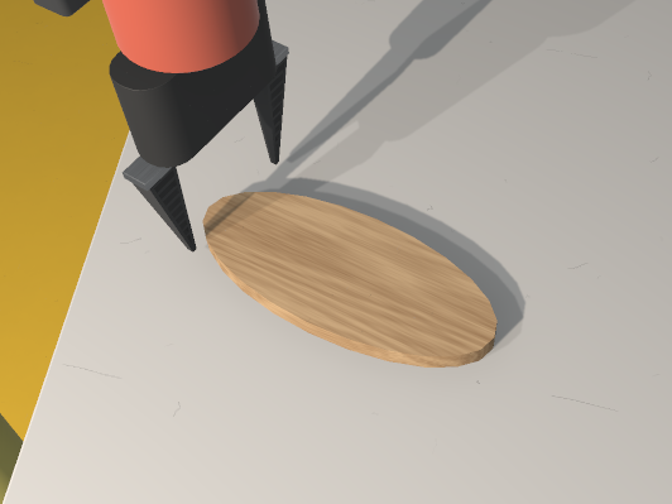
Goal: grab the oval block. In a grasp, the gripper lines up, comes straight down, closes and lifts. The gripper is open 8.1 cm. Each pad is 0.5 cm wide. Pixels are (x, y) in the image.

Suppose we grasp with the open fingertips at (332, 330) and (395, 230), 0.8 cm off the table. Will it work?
No
